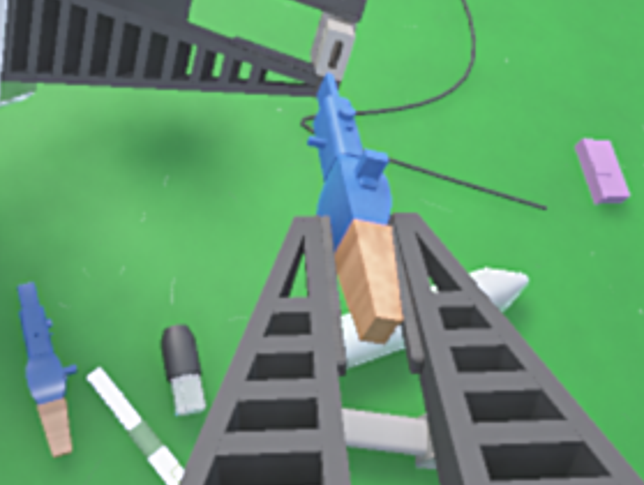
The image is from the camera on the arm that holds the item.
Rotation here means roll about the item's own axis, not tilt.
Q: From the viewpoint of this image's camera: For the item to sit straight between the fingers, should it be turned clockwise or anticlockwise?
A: Anticlockwise

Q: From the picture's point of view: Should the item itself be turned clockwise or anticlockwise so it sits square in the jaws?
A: Anticlockwise

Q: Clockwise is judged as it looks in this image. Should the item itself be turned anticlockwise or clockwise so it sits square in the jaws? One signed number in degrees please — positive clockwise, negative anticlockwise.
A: -20.4
